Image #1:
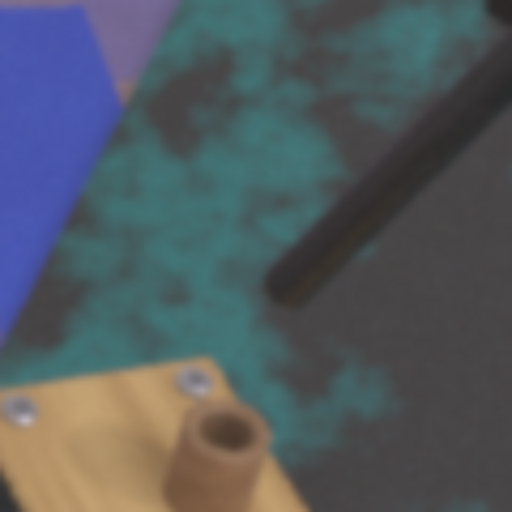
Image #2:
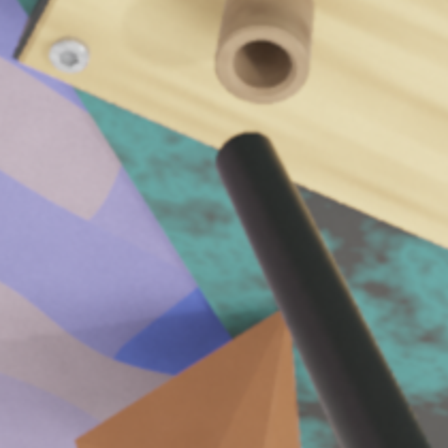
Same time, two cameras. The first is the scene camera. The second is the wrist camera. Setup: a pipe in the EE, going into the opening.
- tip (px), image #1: (285,288)
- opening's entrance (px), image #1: (227,428)
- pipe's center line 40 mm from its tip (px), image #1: (461,114)
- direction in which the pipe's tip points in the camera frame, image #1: [-0.42, 0.57, 0.71]
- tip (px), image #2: (245,157)
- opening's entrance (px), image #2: (261,67)
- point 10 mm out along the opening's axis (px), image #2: (254,118)
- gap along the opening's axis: 22.4 mm
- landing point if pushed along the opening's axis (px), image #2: (261,38)
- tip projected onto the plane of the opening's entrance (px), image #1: (246,413)
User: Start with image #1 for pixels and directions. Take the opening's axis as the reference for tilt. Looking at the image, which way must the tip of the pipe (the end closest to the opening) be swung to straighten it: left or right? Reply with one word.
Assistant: right
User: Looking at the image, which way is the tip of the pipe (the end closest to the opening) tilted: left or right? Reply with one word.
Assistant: left
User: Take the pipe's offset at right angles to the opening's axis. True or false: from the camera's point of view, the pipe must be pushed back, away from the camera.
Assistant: False
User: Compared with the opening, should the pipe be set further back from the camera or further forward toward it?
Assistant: Further forward
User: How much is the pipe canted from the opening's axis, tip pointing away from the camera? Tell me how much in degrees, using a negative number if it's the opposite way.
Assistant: 6
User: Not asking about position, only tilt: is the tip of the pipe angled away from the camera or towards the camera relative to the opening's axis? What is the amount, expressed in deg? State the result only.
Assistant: away, 6°
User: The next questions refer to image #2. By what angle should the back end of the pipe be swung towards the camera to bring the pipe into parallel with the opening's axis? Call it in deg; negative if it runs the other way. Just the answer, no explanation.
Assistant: -6
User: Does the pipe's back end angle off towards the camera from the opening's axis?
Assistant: yes
